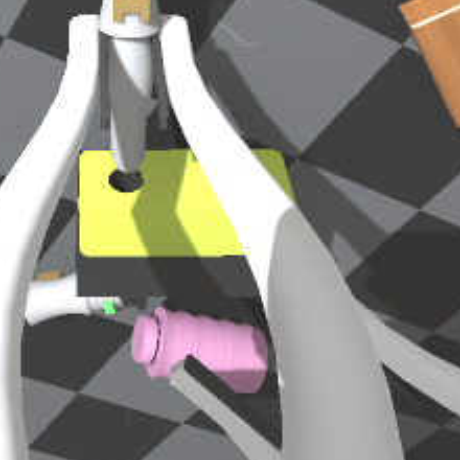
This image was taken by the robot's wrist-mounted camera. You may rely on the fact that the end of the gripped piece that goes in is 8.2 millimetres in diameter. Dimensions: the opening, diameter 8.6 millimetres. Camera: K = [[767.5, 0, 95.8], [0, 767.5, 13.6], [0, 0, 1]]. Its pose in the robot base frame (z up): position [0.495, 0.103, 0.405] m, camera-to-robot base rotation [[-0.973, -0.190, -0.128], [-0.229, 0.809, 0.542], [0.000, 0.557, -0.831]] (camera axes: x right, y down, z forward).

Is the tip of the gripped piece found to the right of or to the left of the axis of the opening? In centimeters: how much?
0.0 cm
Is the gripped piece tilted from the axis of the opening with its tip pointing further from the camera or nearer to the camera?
Nearer
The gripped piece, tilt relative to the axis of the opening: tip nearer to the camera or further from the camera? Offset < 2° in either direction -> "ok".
Nearer
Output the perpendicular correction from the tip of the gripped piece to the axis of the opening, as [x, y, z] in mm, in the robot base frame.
[0.2, 0.1, -3.6]
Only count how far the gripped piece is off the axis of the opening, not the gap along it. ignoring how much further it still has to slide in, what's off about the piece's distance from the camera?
it's too close
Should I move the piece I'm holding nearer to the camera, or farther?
I should move it farther.
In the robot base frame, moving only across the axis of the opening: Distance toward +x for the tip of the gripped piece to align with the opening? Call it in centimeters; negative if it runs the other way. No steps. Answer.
0.0
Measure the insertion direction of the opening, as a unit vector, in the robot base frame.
[-0.23, 0.97, 0.00]
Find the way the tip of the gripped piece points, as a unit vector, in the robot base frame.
[-0.23, 0.95, 0.22]
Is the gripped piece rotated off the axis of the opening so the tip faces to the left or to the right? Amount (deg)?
1° right
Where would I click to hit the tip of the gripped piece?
(128, 166)
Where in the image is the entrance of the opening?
(126, 179)
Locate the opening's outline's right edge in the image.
(143, 180)
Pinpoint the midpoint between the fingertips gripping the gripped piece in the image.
(128, 19)
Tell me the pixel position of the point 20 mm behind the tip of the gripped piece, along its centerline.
(128, 92)
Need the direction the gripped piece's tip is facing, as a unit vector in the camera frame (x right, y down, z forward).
[0.00, 0.93, 0.36]
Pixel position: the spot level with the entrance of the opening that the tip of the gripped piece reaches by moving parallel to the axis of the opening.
(127, 190)
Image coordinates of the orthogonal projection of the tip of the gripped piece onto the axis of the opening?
(126, 156)
